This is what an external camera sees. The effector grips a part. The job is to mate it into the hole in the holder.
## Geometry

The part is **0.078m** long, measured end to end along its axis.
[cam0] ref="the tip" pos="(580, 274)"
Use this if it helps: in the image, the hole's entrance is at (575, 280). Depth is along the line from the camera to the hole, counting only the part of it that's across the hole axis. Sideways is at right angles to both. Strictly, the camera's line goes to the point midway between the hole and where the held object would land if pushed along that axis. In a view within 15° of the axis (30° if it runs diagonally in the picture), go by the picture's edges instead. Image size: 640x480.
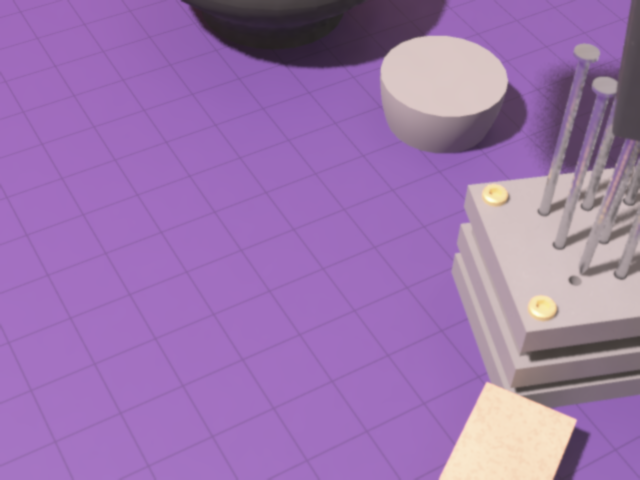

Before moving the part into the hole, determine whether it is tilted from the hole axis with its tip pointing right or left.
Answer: left
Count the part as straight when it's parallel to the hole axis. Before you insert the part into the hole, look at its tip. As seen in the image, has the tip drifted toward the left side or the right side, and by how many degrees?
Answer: The left side, 2 degrees
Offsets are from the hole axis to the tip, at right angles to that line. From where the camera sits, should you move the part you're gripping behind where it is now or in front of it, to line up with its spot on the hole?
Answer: In front
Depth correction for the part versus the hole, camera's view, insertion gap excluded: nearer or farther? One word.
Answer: nearer
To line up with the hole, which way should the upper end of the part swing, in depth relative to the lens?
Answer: Away from the lens
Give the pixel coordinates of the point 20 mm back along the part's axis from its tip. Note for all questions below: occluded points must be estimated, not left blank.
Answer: (599, 224)
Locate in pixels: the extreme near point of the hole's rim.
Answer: (573, 285)
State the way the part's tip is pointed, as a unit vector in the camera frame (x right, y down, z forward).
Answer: [-0.03, 0.60, 0.80]
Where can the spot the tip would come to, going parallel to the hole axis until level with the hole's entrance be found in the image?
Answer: (579, 275)
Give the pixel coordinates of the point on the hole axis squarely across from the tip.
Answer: (575, 280)
